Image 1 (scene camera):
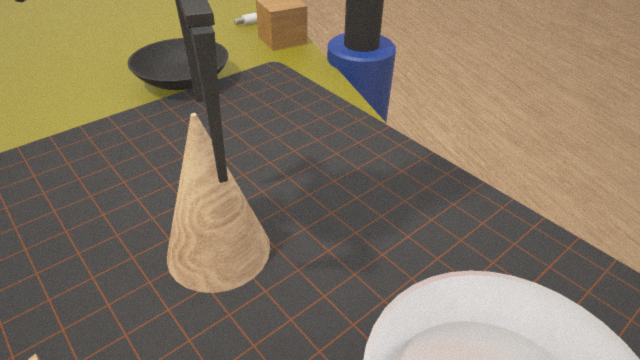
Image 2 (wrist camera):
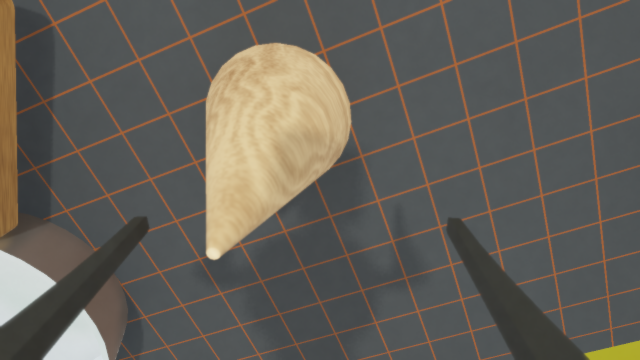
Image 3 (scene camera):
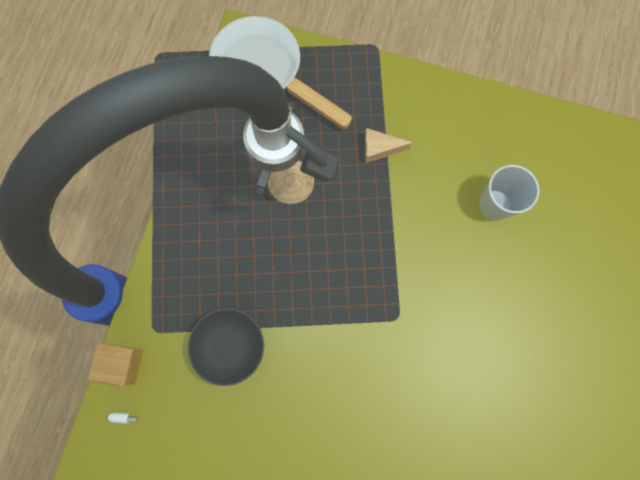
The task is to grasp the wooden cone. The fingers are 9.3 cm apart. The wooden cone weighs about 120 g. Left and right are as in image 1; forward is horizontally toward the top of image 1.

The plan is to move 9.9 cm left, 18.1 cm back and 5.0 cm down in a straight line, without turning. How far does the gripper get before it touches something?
All the way
